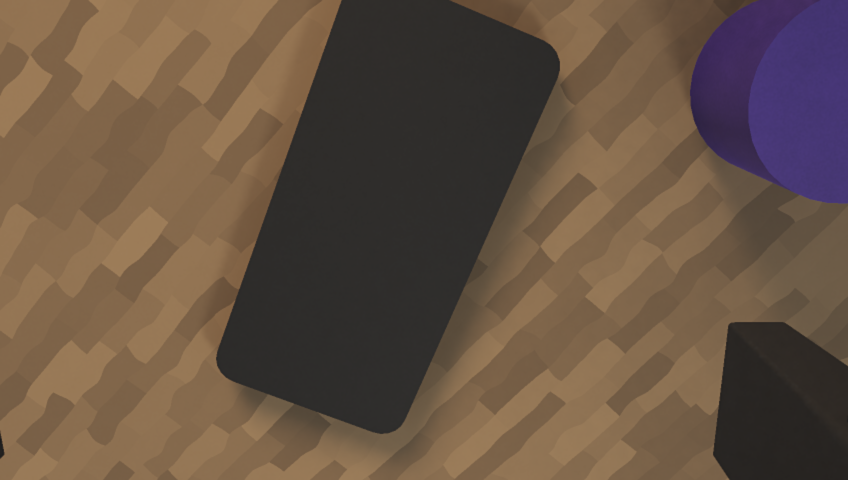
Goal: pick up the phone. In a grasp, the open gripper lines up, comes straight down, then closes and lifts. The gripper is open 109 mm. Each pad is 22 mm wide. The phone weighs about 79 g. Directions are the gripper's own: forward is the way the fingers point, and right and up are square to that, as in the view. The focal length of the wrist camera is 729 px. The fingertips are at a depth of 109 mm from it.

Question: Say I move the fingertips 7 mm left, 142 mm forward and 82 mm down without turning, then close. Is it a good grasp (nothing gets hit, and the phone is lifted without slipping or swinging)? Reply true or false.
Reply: false
